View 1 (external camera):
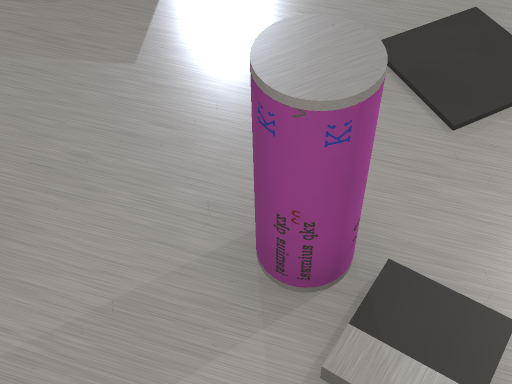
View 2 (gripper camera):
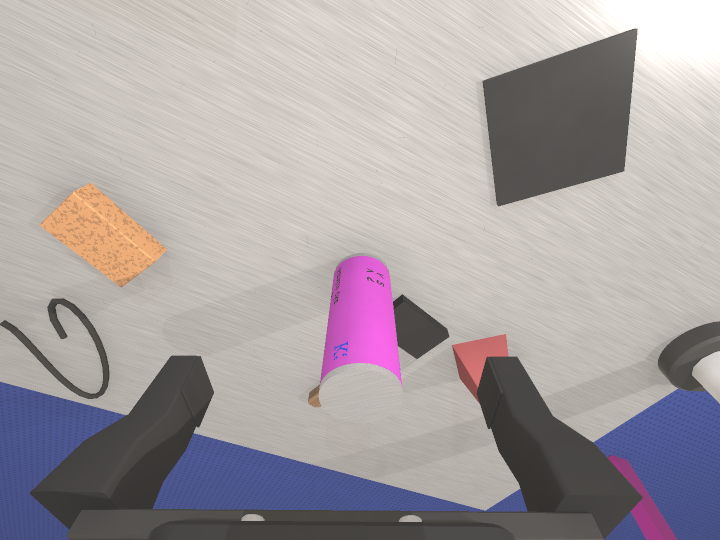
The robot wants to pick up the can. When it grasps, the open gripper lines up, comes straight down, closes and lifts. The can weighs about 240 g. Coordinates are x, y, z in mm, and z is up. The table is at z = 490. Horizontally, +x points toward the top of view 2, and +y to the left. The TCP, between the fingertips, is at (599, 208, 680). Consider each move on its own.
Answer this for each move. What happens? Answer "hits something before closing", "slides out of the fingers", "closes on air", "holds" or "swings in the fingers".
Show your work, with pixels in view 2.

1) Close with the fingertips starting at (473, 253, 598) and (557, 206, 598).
Open fingertips: (293, 399) and (354, 313)
Their height above the table: 108 mm
Way in: clear.
The fingers overlap it by 26 mm from their tips.
They meet a corner or a slope.
That's too steep for friction to hold.
Answer: slides out of the fingers

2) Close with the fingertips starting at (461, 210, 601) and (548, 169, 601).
Open fingertips: (351, 412) and (414, 328)
Their height above the table: 111 mm
Way in: clear.
The fingers overlap it by 23 mm from their tips.
Width at the pads: 51 mm
Once gripped, the pads press on it about 10° from head-on.
Weight: about 240 g
Center of mass: (361, 325), 14 mm horizontally from the middle of where it's gripped
The pads can hold that.
Answer: holds
